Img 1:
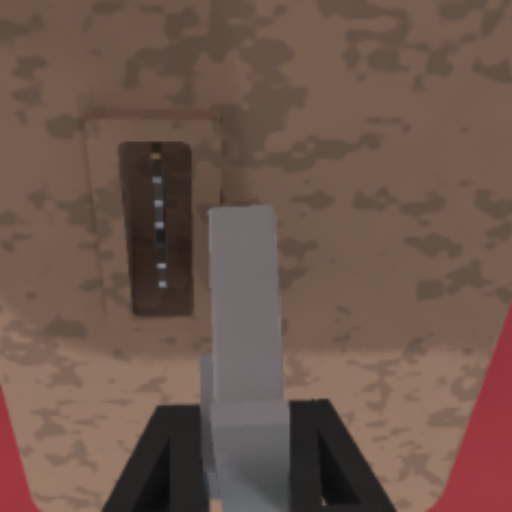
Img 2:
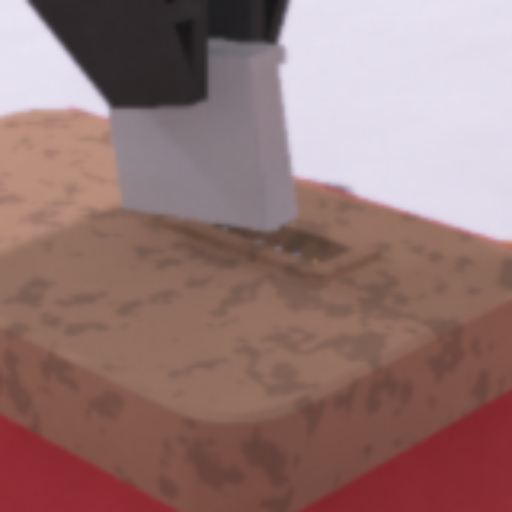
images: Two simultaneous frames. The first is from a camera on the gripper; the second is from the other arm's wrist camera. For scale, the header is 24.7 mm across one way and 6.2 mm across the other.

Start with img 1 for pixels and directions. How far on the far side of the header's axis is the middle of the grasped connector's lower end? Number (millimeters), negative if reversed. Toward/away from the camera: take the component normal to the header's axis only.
0.9
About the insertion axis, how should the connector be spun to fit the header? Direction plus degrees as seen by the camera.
CW 3°
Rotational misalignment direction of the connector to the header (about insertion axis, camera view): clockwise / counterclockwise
counterclockwise
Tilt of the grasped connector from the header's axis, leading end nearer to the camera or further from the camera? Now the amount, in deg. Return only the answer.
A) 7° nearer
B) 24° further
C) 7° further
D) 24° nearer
A
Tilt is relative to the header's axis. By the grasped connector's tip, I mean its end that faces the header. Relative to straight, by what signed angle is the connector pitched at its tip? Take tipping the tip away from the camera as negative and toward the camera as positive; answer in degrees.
+7°
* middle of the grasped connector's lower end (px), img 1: [245, 278]
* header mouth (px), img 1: [159, 237]
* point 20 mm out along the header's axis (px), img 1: [157, 422]
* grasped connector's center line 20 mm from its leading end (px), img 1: [253, 481]
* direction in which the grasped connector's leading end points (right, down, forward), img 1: [-0.05, -0.93, 0.38]
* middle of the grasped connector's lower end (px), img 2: [207, 214]
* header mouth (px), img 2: [260, 229]
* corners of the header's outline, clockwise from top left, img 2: [171, 211], [207, 198], [354, 248], [318, 263]
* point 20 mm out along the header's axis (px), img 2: [255, 71]
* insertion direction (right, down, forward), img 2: [0.04, 0.97, 0.25]
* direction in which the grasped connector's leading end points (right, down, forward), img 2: [0.14, 0.98, 0.16]
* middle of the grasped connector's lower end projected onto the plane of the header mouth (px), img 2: [208, 246]
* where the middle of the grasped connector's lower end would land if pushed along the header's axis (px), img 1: [244, 243]
